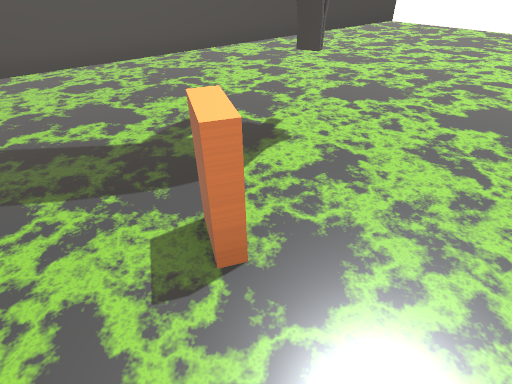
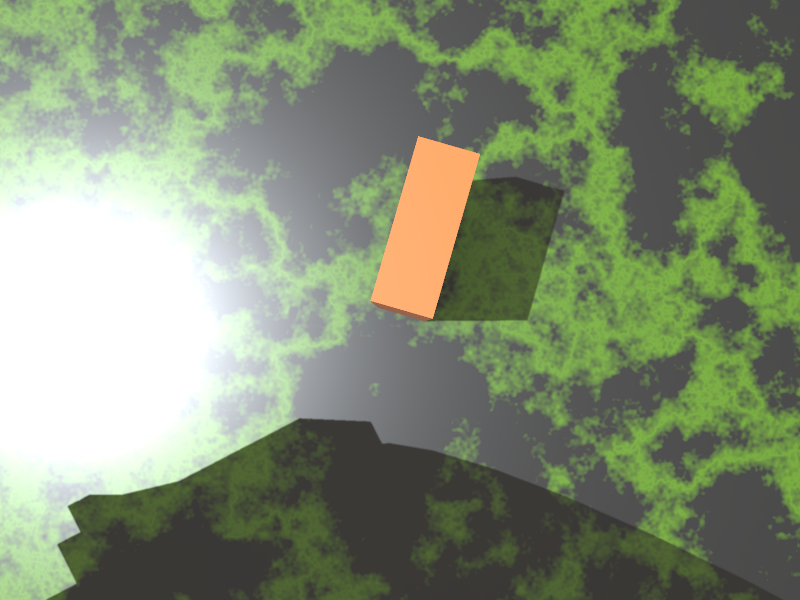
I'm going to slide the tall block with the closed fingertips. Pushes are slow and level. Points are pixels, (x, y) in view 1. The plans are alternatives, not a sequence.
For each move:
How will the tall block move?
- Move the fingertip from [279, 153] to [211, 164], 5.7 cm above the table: It starts to tip over.
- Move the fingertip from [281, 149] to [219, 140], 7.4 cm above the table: It starts to tip over.
